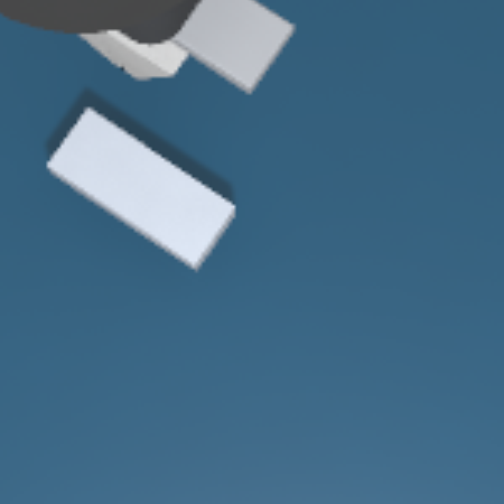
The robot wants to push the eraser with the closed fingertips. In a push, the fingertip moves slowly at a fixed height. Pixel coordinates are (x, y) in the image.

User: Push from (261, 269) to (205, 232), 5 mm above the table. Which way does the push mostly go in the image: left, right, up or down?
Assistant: left

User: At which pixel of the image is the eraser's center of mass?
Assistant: (142, 190)

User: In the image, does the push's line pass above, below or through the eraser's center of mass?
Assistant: Through it

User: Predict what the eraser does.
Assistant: It slides along with almost no turn.
